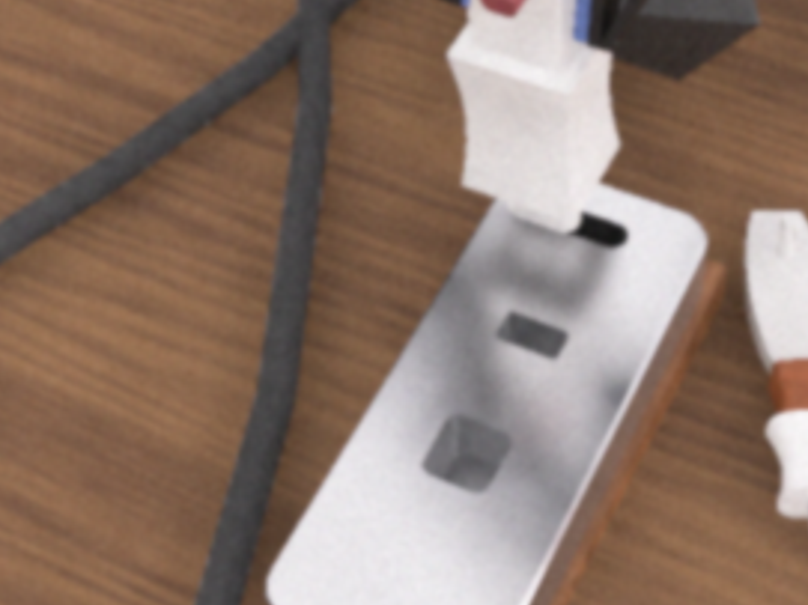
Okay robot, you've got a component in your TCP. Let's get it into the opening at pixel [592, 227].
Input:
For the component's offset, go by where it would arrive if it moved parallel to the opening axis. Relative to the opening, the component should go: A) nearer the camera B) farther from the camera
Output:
A
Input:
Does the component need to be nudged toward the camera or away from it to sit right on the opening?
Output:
Toward it
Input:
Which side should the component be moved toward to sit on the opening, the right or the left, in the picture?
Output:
right
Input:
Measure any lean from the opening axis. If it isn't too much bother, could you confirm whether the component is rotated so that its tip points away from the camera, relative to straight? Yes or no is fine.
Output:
No
